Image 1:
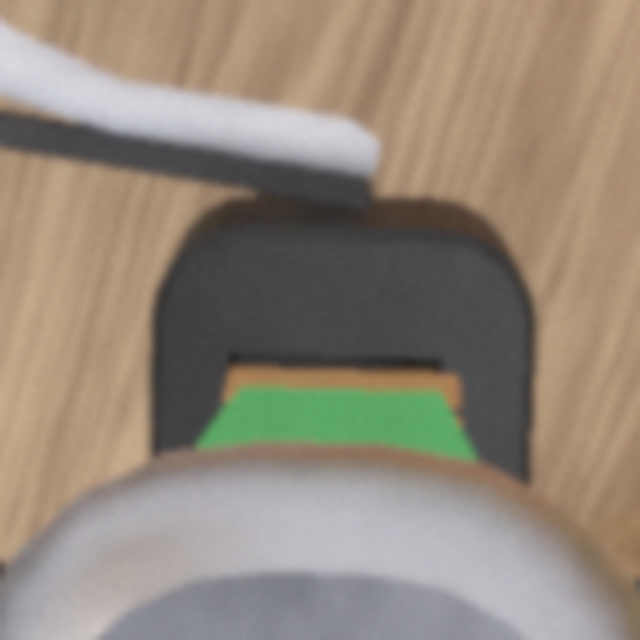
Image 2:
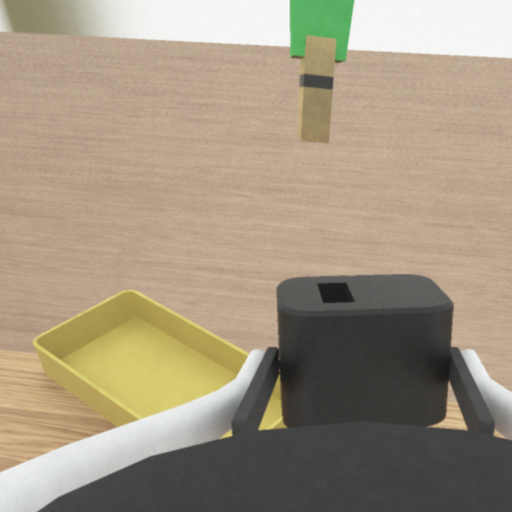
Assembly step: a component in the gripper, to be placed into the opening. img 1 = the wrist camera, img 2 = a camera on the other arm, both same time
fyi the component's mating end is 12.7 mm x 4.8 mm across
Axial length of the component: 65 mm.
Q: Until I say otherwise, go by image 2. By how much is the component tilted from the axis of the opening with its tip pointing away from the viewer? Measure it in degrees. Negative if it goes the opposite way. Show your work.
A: If it were straight, the component would be seen about 87° from end-on
It's seen about 86° from end-on
Its tail end leans 87 - 86 = 1° toward the viewer, so its tip points away from the viewer
Answer: 1

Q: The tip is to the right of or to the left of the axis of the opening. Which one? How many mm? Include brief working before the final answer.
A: Tip at (312, 139), opening at (335, 292)
Gap along the axis ≈ 28.2 mm
Pushed straight in, it lands at (314, 292)
Its miss has a component of 20.4 px to the left
Scale that way ≈ 5.14 px/mm
Offset = 20.4 / 5.14 = 4.0 mm
Answer: 4.0 mm left
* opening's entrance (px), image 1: (333, 401)
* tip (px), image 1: (343, 410)
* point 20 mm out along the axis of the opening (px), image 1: (332, 453)
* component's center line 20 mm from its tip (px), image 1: (336, 506)
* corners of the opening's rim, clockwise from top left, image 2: (317, 283), (346, 282), (355, 302), (323, 303)
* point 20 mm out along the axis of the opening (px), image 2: (334, 186)
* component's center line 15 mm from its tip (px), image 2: (317, 46)
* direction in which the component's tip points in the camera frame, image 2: [-0.09, 0.92, 0.37]
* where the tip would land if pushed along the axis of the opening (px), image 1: (342, 341)

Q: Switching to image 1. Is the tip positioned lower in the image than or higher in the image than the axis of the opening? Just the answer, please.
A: higher
